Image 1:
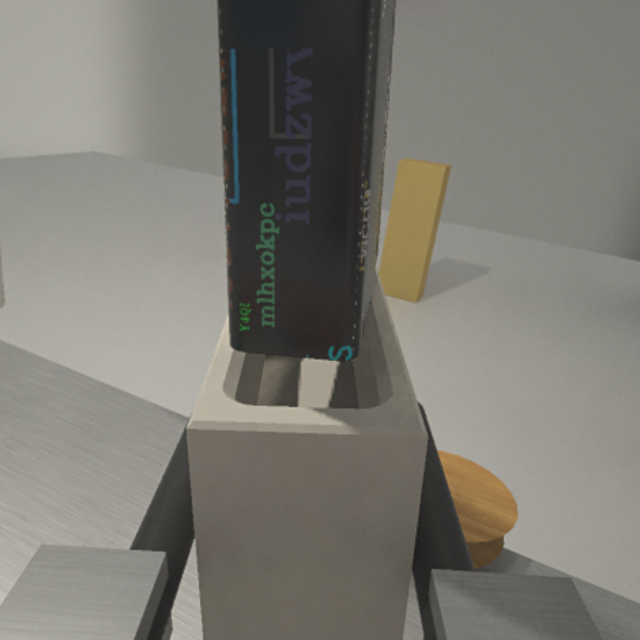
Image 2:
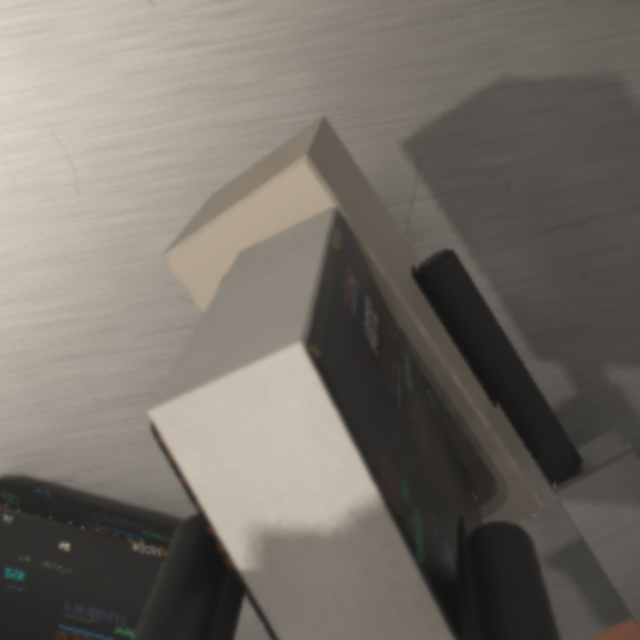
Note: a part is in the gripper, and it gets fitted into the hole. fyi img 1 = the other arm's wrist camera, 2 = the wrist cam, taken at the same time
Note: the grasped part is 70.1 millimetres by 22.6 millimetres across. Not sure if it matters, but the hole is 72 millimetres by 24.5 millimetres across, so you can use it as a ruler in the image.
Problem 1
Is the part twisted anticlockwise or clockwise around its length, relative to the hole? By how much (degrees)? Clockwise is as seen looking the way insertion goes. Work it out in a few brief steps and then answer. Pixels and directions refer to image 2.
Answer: Across its leading end, its midline runs from [313, 404] to [413, 360]
Matched to the hole, that would run from [317, 410] to [409, 353]
So it's rolled about 8° clockwise
Answer: Clockwise, 8°
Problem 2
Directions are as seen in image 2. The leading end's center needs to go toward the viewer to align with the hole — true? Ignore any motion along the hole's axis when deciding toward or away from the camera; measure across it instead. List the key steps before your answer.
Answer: Image 2: leading end at [363, 382], hole at [366, 396]
Image 1: leading end at [319, 288], hole at [309, 314]
Let g be the gap along the axis, d the offset away from image 2's camera, and s the offset to the right in image 2
s ≈ -0.8 mm
In image 2 it looks -2.8 mm out along the axis: 0.36 g + 0.93 d = -2.8
In image 1 it looks 5.8 mm out along the axis: 0.92 g - 0.31 d - 0.23 s = 5.8
Solving: g = 4.5 mm, d = -4.8 mm
Answer: No
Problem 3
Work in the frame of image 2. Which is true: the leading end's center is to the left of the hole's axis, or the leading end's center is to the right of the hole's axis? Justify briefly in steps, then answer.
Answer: Leading end at [363, 382], hole at [366, 396]
Gap along the axis ≈ 4.5 mm
Pushed straight in, it lands at [363, 375]
Its miss has a component of 3.9 px to the left
Scale that way ≈ 4.79 px/mm
Offset = 3.9 / 4.79 = 0.8 mm
Answer: Left
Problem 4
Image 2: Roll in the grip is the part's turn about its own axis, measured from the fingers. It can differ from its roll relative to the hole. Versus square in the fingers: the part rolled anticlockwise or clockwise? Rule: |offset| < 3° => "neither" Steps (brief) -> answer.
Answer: Across its leading end, its midline runs from [313, 404] to [413, 360]
Square in the fingers, that would run from [307, 381] to [418, 383]
So it's rolled about 26° anticlockwise
Answer: Anticlockwise
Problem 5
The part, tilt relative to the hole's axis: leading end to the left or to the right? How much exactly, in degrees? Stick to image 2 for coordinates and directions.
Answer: 0°
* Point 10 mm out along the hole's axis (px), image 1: [310, 270]
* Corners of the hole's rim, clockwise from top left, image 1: [266, 262], [355, 264], [383, 403], [231, 398]
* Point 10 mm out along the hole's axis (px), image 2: [366, 414]
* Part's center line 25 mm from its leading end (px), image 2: [360, 429]
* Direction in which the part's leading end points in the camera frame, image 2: [0.08, -0.35, 0.93]
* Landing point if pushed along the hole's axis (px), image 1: [319, 306]
